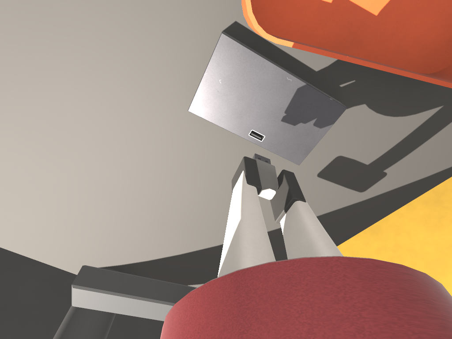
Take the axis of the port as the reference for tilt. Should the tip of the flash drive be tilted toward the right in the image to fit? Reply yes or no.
no
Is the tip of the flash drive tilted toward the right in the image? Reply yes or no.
yes
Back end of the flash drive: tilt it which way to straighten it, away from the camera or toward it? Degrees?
Away from the camera, 3.1°
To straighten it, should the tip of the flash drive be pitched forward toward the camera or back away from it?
The tip should be pitched forward toward the camera.
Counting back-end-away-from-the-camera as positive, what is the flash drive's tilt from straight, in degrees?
-3.1 degrees
